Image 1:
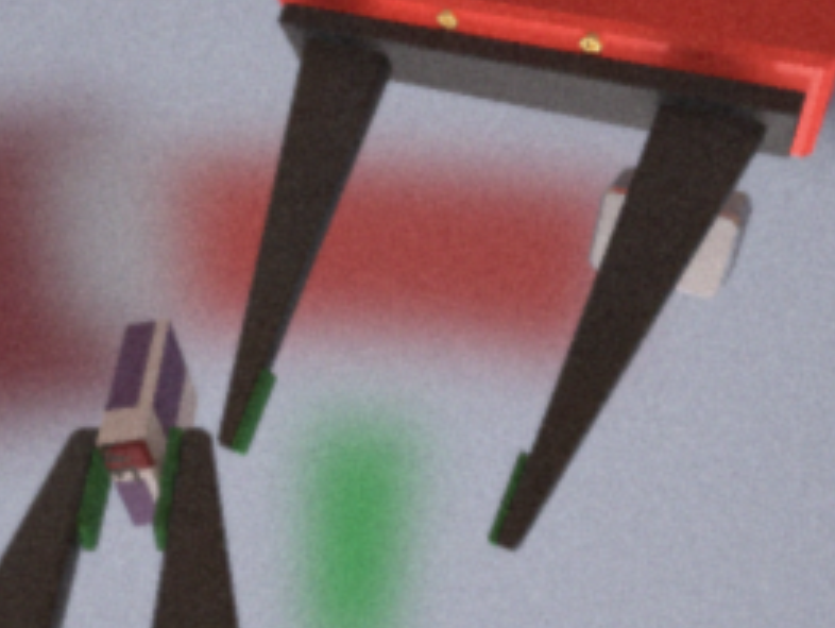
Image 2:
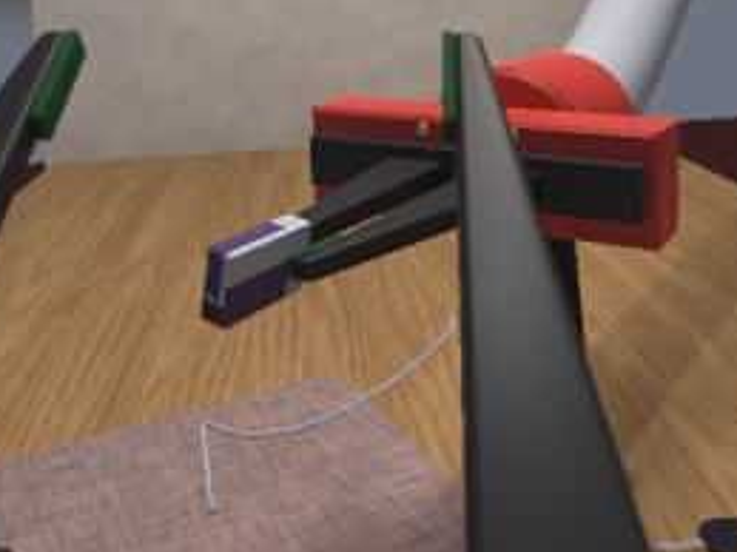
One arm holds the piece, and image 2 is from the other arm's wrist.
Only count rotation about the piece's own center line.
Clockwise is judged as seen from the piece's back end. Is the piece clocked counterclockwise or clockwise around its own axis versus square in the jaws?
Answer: counterclockwise
